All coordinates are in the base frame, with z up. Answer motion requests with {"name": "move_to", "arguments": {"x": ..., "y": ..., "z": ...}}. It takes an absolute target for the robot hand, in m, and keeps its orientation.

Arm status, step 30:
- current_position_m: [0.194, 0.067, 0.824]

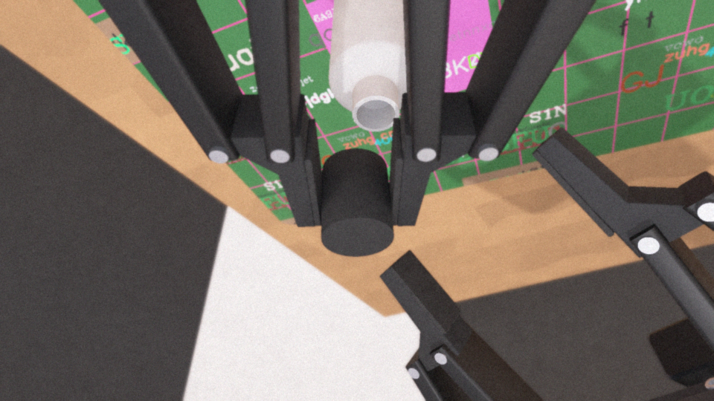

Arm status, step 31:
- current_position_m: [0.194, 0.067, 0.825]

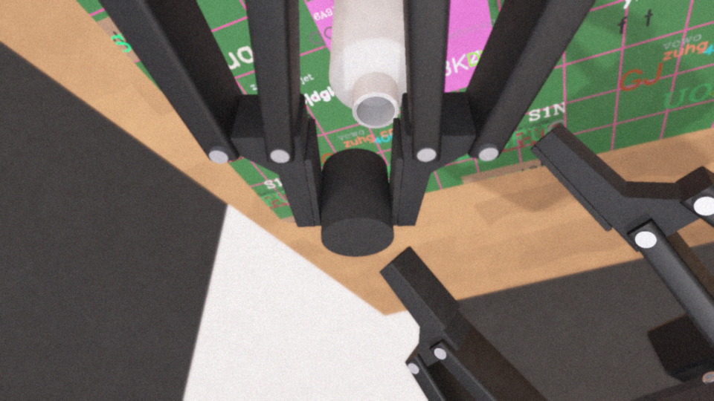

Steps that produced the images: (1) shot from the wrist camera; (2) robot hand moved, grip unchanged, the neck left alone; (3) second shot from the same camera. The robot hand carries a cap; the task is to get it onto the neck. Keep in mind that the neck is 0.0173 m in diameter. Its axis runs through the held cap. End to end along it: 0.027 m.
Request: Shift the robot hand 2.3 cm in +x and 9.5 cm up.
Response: {"name": "move_to", "arguments": {"x": 0.217, "y": 0.067, "z": 0.920}}
